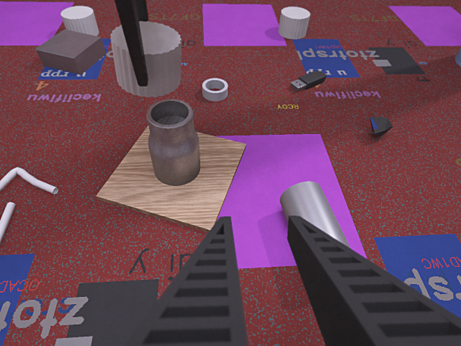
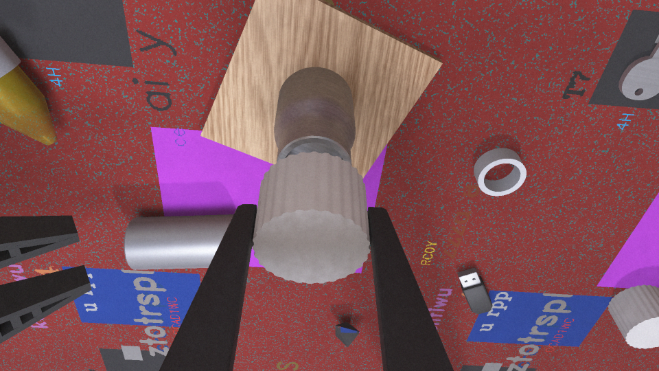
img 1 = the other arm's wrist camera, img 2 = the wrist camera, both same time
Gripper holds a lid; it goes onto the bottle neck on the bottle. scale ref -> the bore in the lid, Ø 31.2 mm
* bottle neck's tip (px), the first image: (169, 112)
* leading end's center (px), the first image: (149, 78)
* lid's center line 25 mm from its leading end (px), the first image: (146, 37)
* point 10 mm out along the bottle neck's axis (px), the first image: (168, 99)
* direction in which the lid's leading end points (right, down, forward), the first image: [-0.13, 0.65, 0.75]
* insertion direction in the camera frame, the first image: [-0.04, 0.65, 0.76]
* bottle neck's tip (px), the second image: (314, 168)
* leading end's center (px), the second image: (313, 191)
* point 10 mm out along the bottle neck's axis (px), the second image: (313, 184)
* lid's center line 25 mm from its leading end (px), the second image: (311, 248)
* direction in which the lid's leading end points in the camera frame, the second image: [0.00, -0.68, 0.73]
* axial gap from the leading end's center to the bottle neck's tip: 25.8 mm
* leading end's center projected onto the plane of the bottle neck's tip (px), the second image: (314, 149)
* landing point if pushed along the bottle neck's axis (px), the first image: (155, 113)

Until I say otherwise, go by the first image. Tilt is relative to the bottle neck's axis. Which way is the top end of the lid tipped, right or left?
It's tipped right.

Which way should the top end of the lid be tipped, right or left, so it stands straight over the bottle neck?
It should be tipped left.
